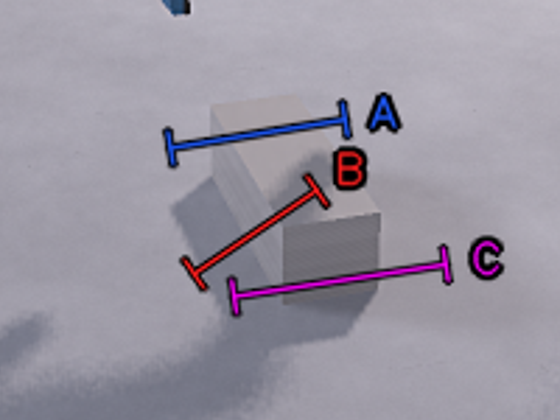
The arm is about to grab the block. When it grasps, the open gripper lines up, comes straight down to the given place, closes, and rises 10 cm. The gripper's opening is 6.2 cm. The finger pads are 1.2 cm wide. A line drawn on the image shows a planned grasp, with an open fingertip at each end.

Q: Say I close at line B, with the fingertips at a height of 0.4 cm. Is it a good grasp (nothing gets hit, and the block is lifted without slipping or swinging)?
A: No.
